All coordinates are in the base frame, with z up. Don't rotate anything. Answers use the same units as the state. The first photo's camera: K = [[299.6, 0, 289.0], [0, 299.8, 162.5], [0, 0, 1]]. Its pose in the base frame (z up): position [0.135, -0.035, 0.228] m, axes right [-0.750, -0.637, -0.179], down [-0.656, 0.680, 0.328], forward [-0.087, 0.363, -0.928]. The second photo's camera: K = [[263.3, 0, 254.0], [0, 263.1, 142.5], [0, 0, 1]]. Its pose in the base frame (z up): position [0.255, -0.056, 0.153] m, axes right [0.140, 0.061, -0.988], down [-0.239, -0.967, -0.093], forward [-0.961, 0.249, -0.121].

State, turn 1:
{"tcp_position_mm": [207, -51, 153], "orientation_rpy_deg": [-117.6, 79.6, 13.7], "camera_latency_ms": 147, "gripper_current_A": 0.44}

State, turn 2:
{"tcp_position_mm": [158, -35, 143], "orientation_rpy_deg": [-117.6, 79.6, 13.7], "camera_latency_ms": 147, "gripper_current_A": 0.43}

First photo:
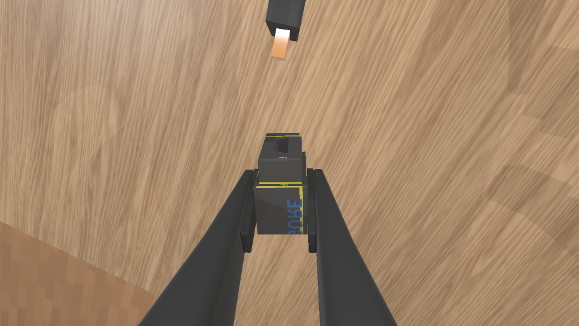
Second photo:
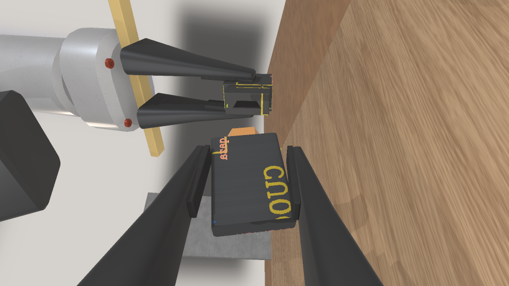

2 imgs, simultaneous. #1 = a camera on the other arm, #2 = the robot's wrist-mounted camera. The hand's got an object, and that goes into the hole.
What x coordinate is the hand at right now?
158
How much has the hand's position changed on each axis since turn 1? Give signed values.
[-49, 16, -10]
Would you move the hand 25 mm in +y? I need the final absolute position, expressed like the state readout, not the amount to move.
[158, -10, 143]
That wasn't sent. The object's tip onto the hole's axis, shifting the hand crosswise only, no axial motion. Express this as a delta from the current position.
[0, 0, 0]
